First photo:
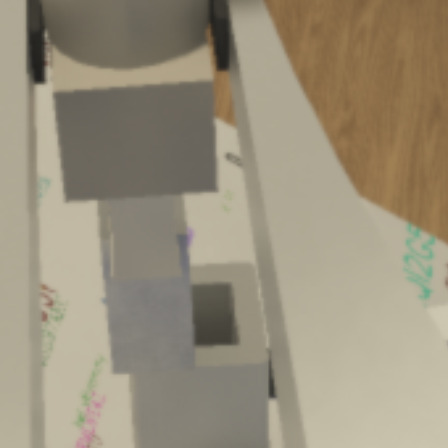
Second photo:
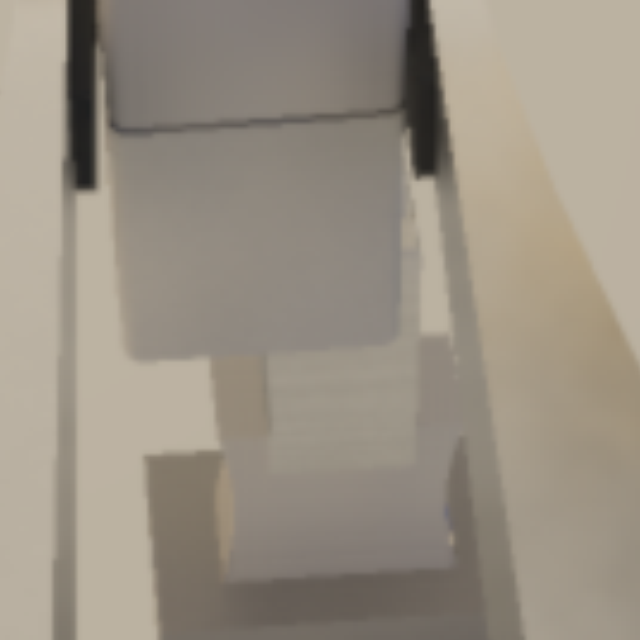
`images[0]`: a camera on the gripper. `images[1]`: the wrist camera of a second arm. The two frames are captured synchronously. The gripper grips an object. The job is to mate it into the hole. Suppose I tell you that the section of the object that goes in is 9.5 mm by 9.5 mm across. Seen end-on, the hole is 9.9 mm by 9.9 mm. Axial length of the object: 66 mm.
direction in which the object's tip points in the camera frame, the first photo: [0.13, 0.79, 0.60]
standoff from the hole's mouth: 1.9 mm
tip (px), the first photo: (151, 342)
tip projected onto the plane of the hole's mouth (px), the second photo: (335, 179)
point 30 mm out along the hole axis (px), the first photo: (184, 126)
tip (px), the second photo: (335, 199)
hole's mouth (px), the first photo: (192, 314)
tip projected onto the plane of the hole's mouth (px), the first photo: (152, 353)
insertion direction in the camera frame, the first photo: [0.12, 0.79, 0.60]

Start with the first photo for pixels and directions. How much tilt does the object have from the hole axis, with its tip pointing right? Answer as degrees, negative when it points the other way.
0
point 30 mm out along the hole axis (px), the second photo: (256, 537)

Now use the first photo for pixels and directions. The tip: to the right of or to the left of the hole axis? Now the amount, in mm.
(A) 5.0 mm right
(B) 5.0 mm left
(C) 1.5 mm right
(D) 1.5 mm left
B

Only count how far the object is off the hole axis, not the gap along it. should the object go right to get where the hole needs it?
yes
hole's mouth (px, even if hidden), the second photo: (249, 249)

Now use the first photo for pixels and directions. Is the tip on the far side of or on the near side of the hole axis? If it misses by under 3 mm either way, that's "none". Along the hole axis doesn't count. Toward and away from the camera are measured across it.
near side
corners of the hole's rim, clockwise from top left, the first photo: (148, 286), (230, 281), (238, 343), (153, 348)
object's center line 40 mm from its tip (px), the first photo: (131, 81)

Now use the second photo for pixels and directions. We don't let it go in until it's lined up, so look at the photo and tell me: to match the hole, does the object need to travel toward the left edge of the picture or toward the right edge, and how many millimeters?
Toward the left edge, 5.3 mm
